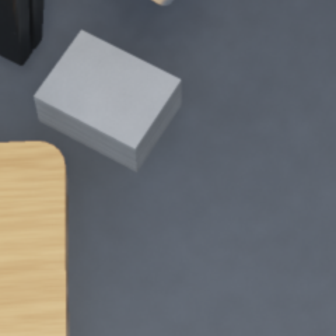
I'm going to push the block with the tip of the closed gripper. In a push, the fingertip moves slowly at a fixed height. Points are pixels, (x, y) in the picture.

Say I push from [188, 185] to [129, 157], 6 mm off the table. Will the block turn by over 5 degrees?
Yes
